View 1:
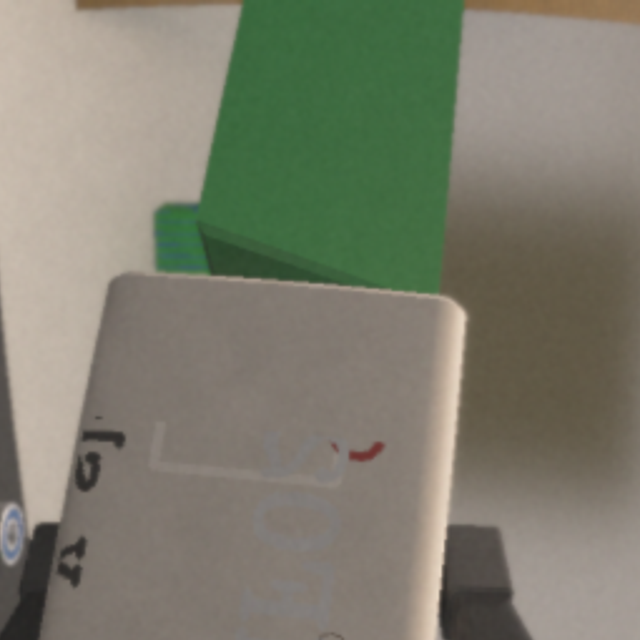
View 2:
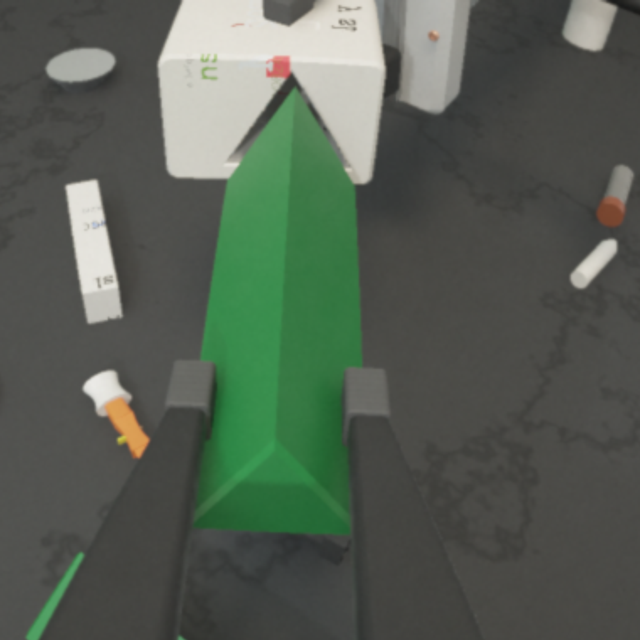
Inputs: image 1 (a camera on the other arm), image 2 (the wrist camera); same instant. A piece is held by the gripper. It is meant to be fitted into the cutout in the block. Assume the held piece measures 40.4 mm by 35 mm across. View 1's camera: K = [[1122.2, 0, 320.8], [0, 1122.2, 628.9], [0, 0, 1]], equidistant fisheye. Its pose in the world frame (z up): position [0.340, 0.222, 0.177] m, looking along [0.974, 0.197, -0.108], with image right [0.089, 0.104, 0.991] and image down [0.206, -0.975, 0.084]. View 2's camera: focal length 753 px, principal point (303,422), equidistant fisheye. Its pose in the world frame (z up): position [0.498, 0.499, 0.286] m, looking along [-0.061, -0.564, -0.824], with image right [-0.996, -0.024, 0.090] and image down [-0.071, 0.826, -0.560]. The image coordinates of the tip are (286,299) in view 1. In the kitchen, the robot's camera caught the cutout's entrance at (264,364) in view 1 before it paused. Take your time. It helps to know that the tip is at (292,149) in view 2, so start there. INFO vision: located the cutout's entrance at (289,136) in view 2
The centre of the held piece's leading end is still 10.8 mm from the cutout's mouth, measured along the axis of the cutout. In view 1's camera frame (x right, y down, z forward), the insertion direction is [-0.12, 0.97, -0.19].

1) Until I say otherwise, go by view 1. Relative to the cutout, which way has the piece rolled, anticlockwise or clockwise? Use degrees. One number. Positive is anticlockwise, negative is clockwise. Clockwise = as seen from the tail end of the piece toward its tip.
0

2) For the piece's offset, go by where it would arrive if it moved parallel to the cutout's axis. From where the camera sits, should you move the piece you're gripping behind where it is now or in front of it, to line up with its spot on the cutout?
Behind

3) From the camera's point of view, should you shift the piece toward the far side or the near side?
The far side

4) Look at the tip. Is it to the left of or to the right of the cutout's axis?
Right

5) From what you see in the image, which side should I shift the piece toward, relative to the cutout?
The left
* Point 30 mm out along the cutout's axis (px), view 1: (290,201)
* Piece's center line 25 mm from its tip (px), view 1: (307,169)
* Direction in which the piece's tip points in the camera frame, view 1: [-0.12, 0.97, -0.19]
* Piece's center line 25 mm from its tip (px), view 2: (289,198)
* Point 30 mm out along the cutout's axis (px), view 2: (285,191)
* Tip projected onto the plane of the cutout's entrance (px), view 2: (293,131)
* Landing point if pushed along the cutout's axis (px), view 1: (277,361)

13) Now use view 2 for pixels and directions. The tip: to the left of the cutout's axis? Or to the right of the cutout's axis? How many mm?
1.2 mm right

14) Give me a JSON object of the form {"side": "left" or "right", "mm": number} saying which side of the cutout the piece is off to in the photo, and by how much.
{"side": "right", "mm": 1.2}
